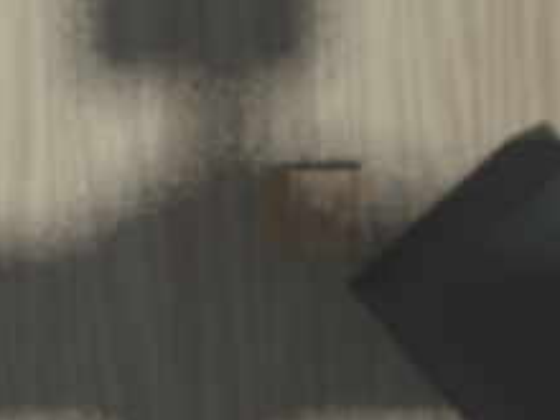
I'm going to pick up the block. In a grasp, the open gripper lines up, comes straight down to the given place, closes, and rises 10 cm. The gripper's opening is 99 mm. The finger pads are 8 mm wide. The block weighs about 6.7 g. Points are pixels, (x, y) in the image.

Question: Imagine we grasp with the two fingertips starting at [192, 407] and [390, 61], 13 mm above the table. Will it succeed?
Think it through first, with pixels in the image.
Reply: Way in: clear.
The fingers overlap it by 14 mm from their tips.
Width at the pads: 23 mm
Once gripped, the pads press on it about 5° from head-on.
Weight: about 6.7 g
Center of mass: [315, 211], 3 mm horizontally from the middle of where it's gripped
The pads can hold that.
Answer: Yes
